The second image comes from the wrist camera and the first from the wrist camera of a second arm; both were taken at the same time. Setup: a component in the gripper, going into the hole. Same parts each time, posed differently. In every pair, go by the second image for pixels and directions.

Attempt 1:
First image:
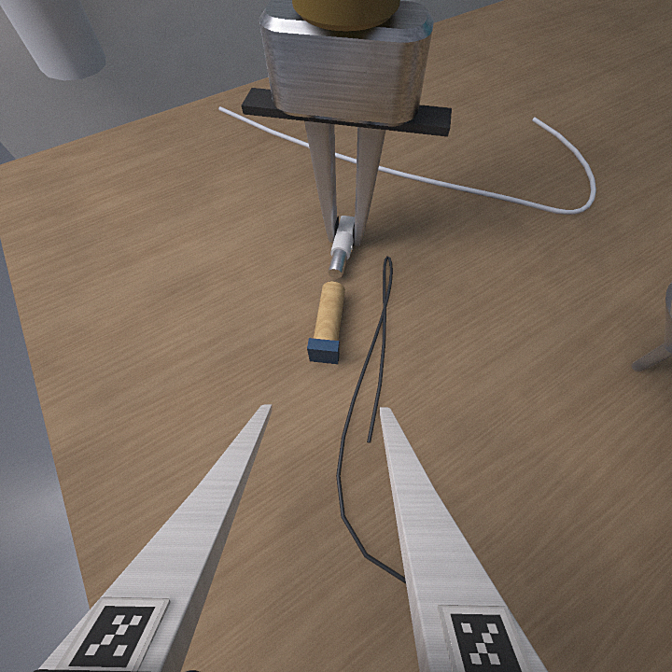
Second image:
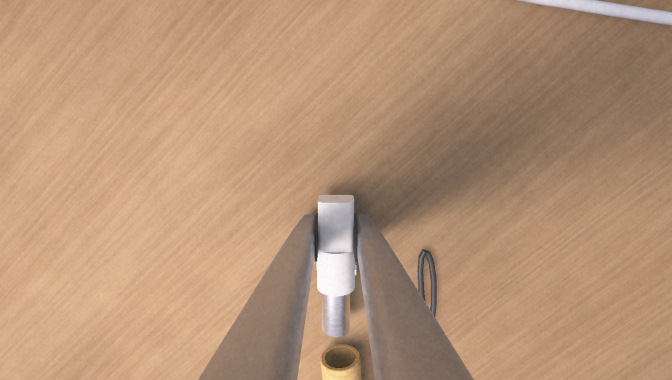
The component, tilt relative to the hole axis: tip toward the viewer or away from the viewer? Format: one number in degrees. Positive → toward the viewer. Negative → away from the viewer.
0

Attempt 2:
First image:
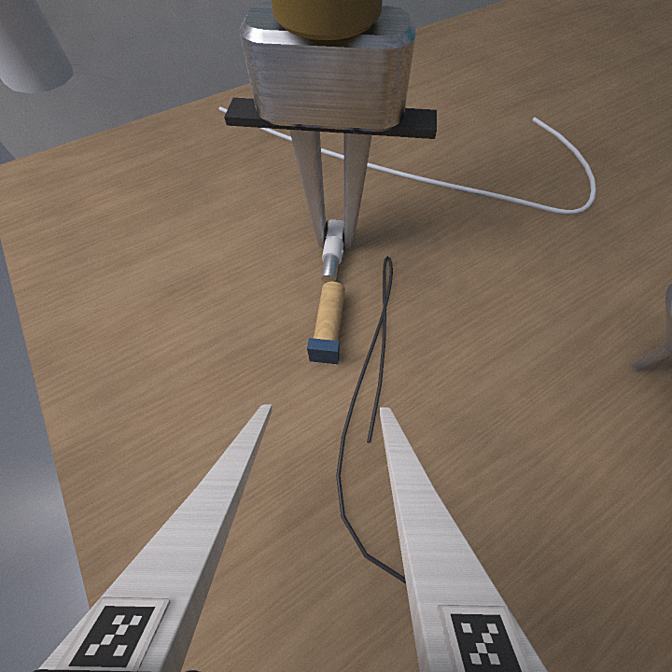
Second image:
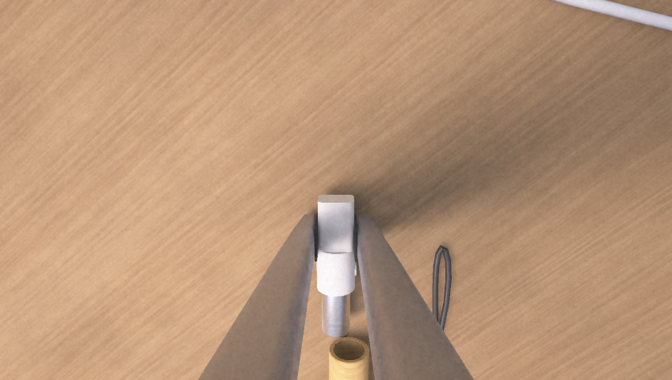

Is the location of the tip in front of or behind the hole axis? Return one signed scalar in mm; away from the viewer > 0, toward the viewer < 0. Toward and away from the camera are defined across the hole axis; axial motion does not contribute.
+1.2

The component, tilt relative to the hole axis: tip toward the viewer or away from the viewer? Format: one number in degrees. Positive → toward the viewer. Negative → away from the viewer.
0
